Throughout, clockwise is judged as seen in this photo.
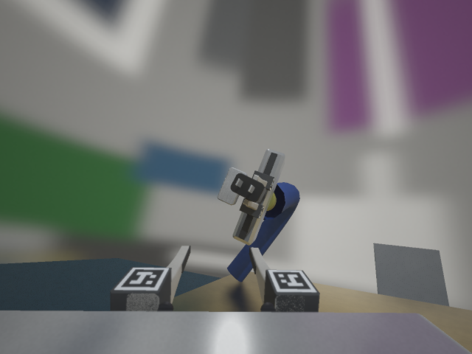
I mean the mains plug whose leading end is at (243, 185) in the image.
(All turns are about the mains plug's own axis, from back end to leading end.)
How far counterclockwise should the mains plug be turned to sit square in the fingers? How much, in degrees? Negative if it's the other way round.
+6
